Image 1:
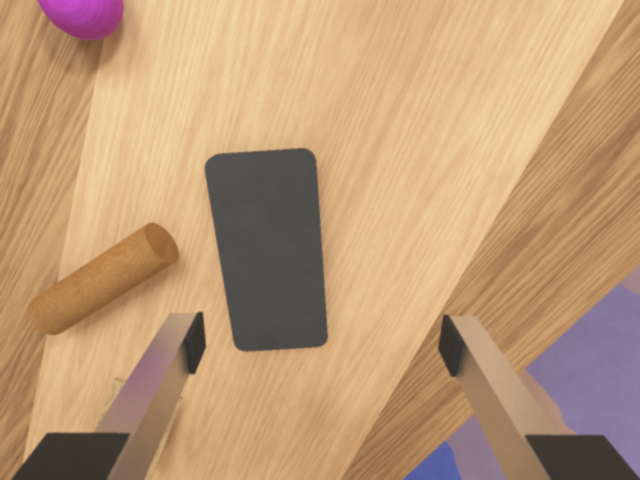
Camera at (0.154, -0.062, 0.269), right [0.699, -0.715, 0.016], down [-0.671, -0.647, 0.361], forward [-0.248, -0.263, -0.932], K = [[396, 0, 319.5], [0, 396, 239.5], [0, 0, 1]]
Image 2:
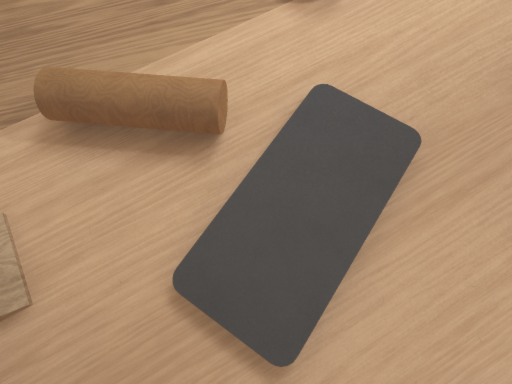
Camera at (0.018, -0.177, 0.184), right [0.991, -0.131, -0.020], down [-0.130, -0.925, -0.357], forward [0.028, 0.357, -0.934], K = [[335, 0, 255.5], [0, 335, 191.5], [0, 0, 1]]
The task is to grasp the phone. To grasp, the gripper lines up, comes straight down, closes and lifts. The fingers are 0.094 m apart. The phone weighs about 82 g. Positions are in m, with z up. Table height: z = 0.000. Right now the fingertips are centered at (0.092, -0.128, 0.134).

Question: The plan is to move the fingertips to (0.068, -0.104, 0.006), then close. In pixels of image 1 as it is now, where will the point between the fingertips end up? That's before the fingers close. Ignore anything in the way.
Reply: (271, 226)

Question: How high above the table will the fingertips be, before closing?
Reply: 0.006 m

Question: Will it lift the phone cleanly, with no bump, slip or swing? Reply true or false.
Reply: true
